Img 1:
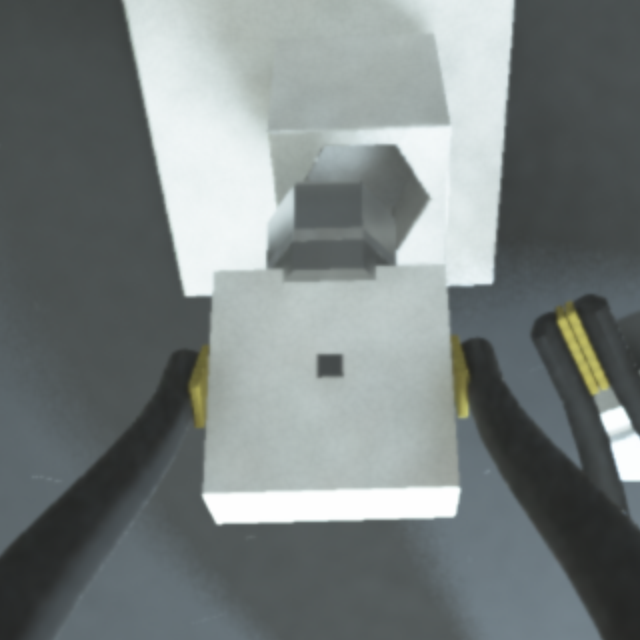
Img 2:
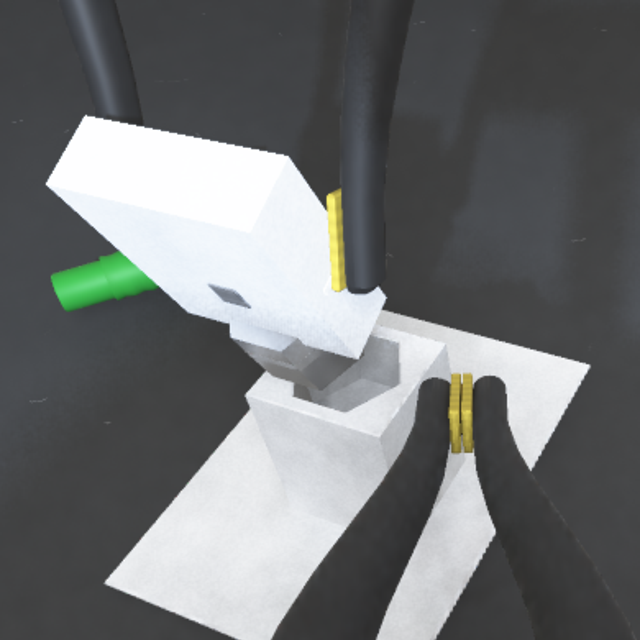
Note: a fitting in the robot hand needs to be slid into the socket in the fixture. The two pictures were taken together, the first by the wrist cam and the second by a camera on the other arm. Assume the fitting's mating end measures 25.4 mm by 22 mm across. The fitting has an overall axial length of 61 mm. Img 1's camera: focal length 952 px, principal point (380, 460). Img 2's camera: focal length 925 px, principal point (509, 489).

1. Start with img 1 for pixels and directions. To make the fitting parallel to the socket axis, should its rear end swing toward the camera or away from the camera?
Toward
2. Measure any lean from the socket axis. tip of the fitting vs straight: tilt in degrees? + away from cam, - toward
-21°
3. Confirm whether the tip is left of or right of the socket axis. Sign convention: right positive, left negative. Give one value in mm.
-6.3
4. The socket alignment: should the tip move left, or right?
Right
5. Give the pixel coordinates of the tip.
(331, 215)
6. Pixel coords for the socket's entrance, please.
(362, 201)
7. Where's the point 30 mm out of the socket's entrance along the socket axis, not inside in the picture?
(365, 289)
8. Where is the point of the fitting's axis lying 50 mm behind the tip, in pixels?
(333, 447)
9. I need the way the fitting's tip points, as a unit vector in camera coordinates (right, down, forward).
[-0.03, -0.93, 0.38]
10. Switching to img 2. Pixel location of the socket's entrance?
(346, 367)
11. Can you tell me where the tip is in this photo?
(318, 342)
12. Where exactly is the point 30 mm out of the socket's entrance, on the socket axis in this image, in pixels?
(316, 260)
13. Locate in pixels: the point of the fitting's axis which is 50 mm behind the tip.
(199, 211)
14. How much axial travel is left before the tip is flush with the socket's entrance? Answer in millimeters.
5.4 mm
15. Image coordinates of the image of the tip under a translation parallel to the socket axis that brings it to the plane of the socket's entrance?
(324, 360)
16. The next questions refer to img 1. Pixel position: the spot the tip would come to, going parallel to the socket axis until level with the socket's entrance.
(331, 201)
